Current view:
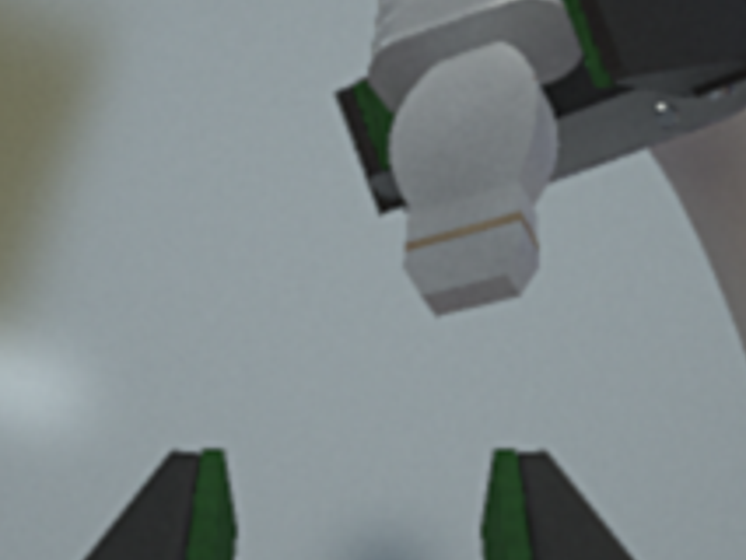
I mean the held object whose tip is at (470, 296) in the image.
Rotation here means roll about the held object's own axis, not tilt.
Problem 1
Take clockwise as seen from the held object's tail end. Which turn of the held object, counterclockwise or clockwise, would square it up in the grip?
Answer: clockwise
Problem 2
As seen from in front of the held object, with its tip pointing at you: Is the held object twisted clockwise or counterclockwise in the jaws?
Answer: clockwise
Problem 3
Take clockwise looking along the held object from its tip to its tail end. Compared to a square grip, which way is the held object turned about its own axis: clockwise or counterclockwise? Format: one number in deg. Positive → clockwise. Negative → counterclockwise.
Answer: 5
